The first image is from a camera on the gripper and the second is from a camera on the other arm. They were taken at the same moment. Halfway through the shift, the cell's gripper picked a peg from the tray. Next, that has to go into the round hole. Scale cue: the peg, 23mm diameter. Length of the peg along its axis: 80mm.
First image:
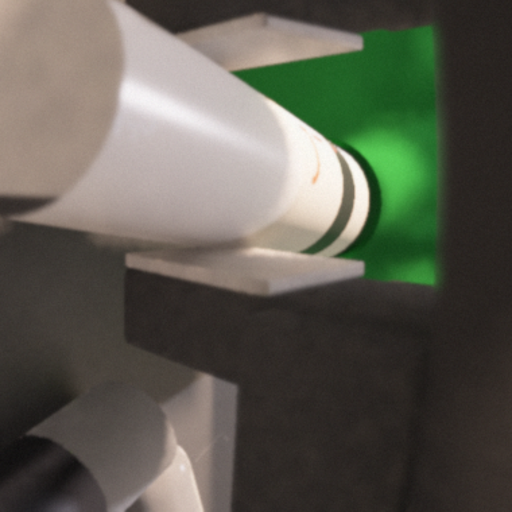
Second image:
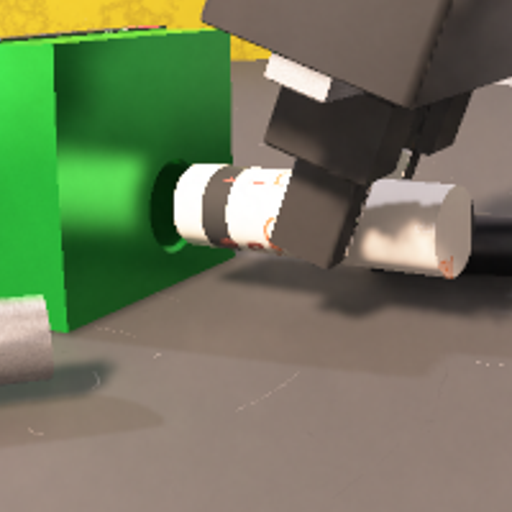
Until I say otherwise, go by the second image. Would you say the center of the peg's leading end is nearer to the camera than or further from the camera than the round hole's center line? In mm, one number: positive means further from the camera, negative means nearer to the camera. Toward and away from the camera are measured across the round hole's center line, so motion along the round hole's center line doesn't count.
0

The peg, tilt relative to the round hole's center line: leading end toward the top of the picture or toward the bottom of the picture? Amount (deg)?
up, 1°

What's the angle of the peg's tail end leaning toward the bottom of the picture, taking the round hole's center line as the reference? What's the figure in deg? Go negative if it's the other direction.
1

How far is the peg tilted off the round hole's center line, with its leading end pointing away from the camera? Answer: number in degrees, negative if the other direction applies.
7

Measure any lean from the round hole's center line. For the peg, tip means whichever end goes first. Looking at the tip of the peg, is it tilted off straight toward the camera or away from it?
Away

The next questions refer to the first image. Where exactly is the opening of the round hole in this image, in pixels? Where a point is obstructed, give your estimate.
(319, 201)

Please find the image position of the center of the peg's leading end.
(311, 201)

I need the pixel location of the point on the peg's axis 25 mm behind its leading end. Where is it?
(262, 182)

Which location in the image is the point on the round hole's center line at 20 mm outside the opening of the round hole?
(285, 203)

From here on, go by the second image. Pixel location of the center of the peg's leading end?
(199, 203)

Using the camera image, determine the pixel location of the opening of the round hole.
(175, 205)

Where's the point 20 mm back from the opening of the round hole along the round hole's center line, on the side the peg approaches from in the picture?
(235, 210)

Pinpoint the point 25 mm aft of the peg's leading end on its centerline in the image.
(271, 211)

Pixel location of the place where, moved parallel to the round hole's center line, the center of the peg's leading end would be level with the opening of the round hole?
(174, 201)

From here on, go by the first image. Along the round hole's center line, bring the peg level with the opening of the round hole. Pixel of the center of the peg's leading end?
(324, 201)

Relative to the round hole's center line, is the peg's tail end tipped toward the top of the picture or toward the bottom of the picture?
up

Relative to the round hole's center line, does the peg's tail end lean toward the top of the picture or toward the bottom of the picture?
up
